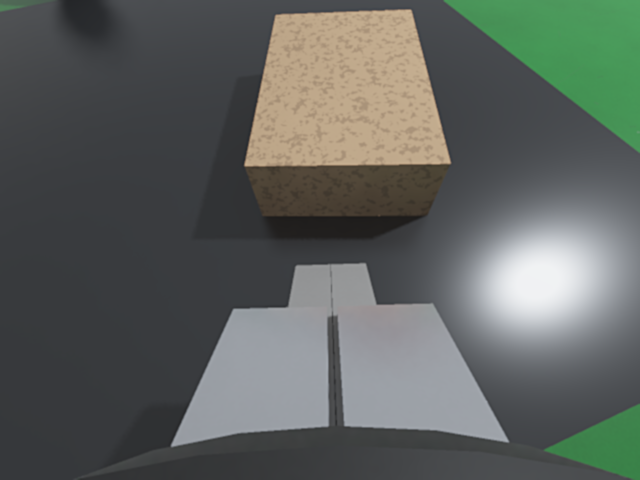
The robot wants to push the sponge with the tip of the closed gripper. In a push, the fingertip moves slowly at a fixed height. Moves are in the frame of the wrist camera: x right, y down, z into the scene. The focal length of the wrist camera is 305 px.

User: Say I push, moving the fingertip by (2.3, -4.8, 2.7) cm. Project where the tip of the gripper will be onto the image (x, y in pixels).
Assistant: (386, 152)

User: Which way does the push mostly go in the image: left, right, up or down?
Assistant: up

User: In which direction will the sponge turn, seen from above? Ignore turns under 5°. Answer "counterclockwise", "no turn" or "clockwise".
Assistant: counterclockwise
